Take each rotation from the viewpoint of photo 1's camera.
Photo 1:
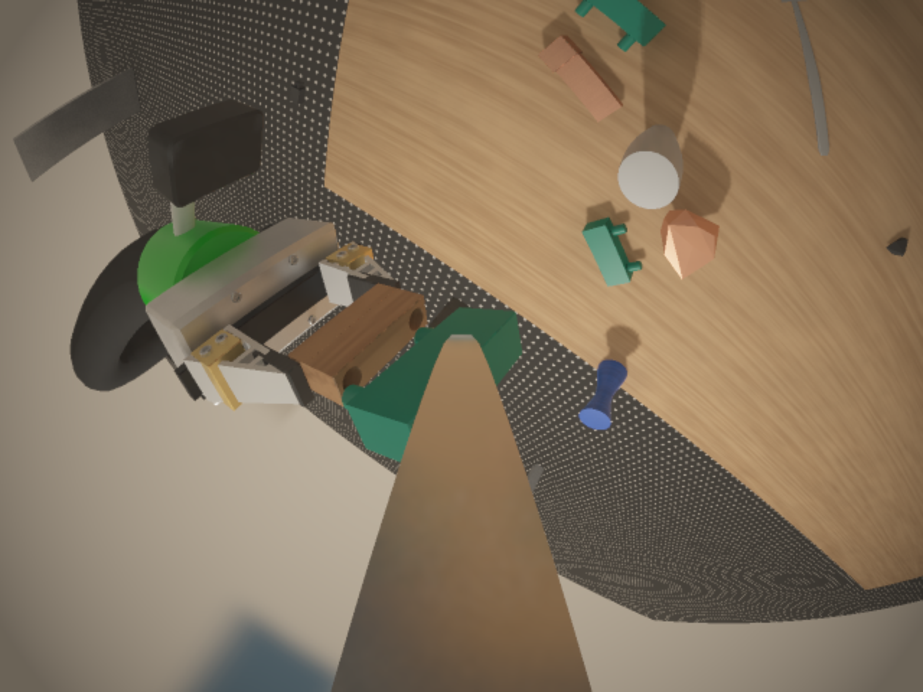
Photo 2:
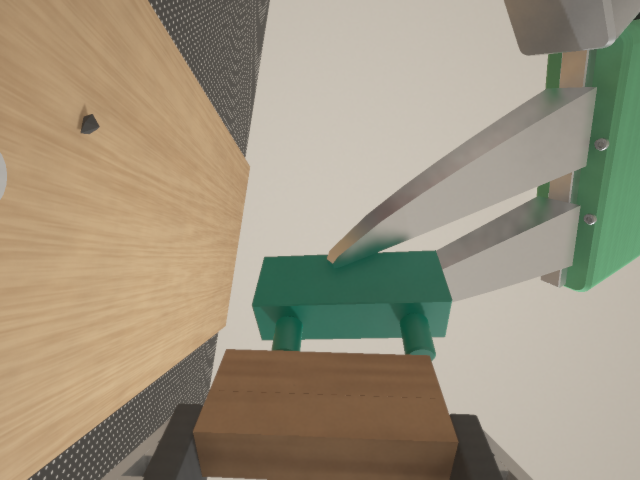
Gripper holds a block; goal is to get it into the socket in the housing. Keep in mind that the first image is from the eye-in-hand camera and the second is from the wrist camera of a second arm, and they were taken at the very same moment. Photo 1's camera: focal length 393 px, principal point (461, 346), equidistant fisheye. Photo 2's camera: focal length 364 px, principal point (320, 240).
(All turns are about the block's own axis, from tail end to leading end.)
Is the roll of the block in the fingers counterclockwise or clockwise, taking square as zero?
counterclockwise

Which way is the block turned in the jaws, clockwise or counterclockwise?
counterclockwise
